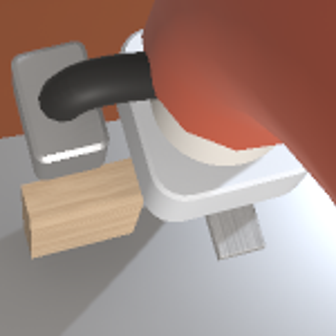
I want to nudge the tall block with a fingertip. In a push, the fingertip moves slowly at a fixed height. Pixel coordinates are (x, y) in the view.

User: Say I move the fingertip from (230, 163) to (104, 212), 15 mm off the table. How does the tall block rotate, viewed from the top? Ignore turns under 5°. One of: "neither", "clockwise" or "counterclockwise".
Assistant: neither
